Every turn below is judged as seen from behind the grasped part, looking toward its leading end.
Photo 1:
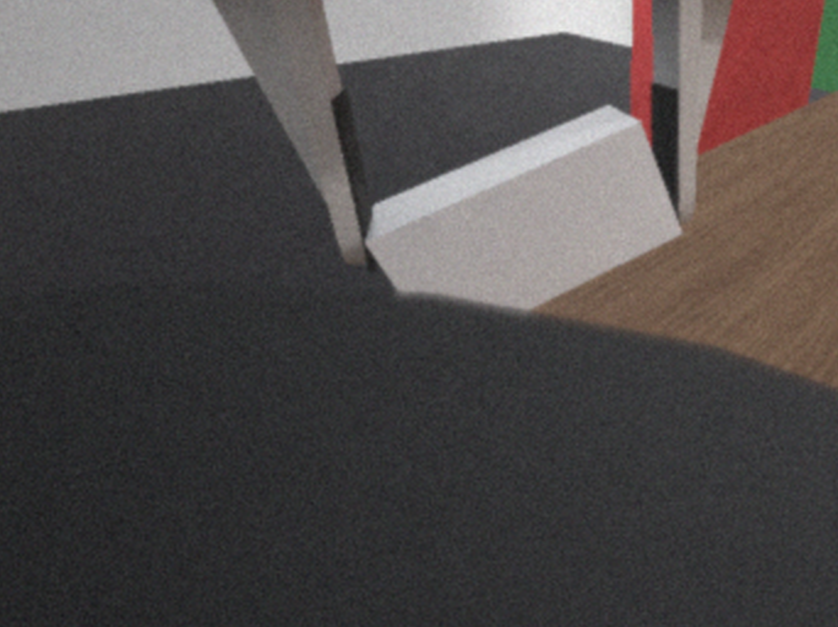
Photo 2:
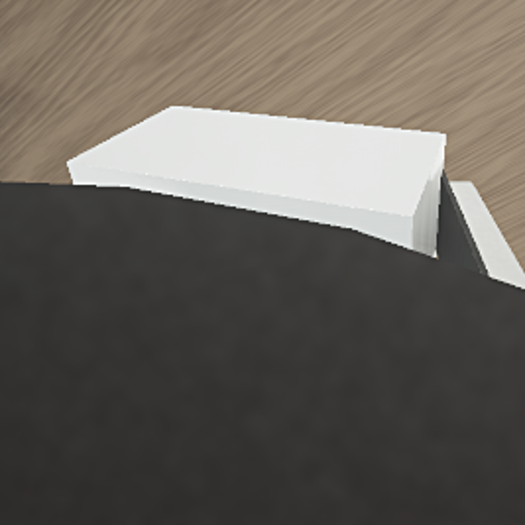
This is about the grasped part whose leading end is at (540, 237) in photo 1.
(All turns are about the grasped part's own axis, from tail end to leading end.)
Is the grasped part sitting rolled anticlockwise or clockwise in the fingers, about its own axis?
clockwise

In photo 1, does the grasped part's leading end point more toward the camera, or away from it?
toward

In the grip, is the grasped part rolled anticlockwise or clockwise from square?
clockwise

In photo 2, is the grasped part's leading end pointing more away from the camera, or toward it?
away
